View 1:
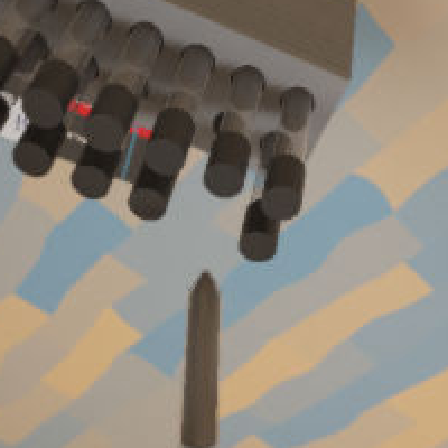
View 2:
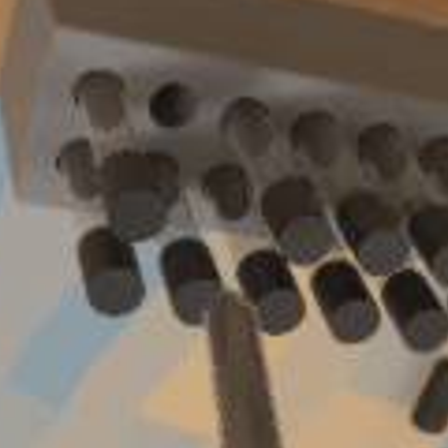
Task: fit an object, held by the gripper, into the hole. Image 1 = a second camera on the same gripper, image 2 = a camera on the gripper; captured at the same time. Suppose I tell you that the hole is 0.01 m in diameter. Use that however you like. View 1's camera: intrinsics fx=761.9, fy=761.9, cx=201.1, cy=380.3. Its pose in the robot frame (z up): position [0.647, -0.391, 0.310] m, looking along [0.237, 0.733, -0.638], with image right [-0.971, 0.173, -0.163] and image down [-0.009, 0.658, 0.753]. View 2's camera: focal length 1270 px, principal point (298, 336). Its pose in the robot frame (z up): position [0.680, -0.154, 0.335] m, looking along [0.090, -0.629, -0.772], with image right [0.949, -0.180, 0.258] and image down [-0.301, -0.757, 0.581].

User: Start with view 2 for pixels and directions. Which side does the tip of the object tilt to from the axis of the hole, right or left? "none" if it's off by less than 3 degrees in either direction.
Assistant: Right
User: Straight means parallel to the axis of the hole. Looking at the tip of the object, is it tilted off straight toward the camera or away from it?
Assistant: Away
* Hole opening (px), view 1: (228, 126)
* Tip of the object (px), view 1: (205, 272)
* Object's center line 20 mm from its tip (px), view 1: (202, 337)
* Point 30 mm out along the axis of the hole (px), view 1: (213, 186)
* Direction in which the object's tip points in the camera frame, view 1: [0.04, -0.82, 0.58]
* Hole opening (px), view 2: (173, 106)
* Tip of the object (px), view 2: (226, 293)
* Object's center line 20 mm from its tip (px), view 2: (237, 361)
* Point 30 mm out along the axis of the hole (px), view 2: (203, 179)
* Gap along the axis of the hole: 65.3 mm
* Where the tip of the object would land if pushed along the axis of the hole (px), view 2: (156, 110)
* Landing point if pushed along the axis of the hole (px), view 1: (240, 126)
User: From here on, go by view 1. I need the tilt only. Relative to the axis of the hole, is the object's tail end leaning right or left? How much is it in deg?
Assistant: 8 degrees right
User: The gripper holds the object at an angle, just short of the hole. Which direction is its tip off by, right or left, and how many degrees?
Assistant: Left, 8 degrees
